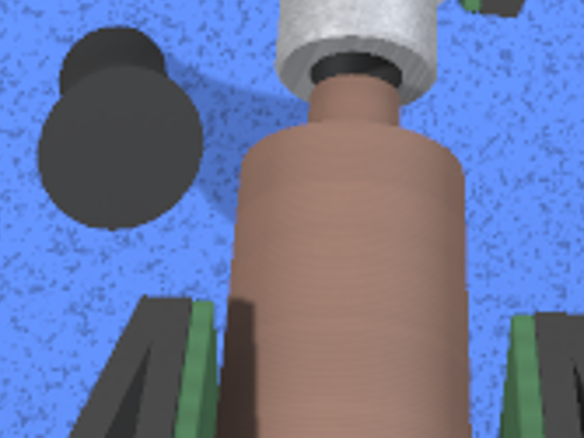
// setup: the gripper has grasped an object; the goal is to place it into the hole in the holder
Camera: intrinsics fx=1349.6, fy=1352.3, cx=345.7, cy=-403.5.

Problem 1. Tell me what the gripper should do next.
It's lined up and straight, so slide it straight in.
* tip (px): (355, 96)
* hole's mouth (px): (356, 76)
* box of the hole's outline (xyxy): [309, 51, 402, 99]
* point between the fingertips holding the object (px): (360, 396)
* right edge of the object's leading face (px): (401, 98)
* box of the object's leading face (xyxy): [310, 73, 400, 119]
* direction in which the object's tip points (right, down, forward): [0.04, -0.67, 0.74]
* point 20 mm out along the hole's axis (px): (345, 382)
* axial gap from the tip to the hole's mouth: 0.16 cm
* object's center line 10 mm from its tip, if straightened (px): (350, 240)
